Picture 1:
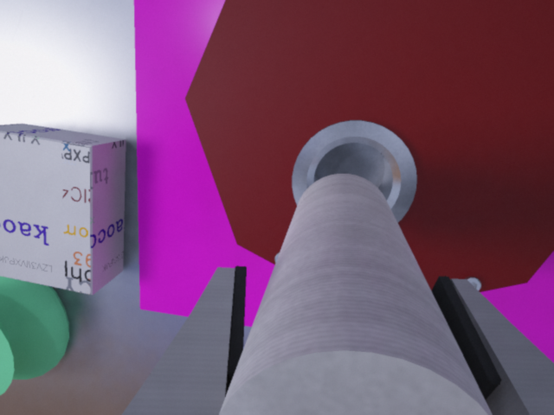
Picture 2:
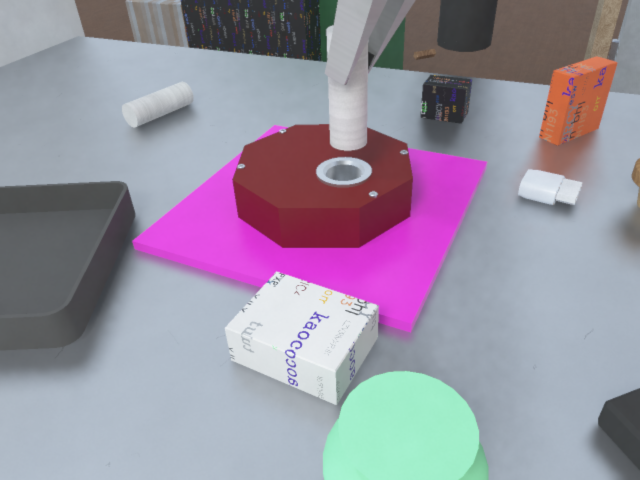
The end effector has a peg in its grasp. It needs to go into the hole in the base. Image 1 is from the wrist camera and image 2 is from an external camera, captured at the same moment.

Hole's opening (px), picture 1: (352, 183)
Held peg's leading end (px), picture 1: (342, 219)
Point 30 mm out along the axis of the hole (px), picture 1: (358, 211)
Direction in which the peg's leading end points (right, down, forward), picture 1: [0.15, -0.26, 0.95]
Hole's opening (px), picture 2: (343, 170)
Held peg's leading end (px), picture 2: (348, 141)
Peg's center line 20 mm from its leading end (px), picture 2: (348, 111)
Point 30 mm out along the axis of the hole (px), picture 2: (343, 127)
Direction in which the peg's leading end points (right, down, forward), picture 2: [0.04, 0.80, 0.60]
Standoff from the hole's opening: 22.6 mm
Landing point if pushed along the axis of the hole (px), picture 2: (348, 173)
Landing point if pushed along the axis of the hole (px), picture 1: (341, 197)
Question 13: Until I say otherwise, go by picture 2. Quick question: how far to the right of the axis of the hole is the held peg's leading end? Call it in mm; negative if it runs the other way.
3.2
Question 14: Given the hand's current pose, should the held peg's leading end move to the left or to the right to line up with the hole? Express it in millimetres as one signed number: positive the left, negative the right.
3.2
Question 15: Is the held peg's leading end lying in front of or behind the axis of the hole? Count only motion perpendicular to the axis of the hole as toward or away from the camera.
In front
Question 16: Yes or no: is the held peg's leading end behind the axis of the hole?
No
